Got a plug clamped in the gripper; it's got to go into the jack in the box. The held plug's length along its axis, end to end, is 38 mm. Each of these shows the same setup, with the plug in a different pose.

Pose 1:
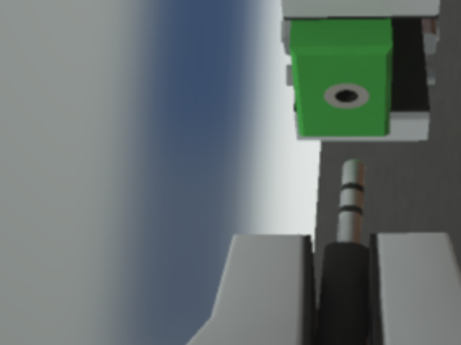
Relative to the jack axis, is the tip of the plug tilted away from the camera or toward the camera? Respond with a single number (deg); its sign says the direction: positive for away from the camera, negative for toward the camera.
0
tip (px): (354, 162)

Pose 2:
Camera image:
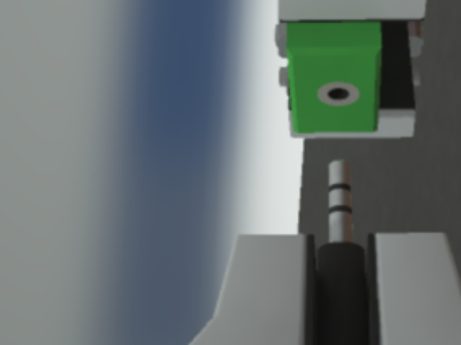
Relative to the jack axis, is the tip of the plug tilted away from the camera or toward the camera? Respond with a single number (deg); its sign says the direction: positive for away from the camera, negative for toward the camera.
0
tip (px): (339, 163)

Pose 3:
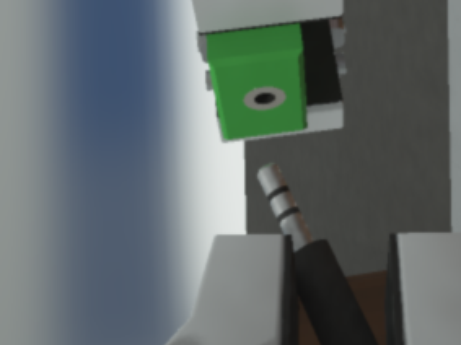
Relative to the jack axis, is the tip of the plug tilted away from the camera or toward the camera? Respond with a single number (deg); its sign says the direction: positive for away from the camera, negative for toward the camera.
-5
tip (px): (266, 167)

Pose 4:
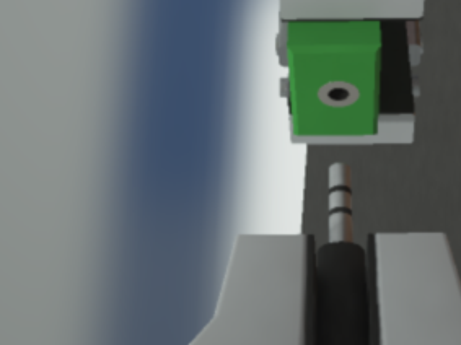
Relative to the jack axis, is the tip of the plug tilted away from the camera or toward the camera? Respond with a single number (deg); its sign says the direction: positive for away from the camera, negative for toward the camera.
0
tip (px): (339, 166)

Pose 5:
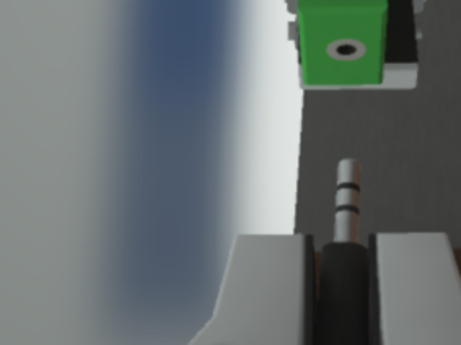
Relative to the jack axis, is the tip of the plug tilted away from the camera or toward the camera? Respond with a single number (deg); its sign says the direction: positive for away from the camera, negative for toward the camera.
2
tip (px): (349, 162)

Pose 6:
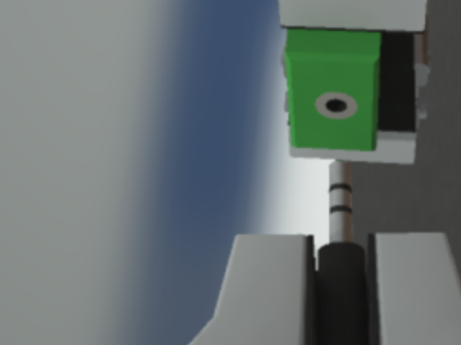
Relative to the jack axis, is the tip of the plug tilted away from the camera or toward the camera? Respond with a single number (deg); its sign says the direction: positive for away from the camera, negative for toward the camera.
-5
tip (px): (339, 163)
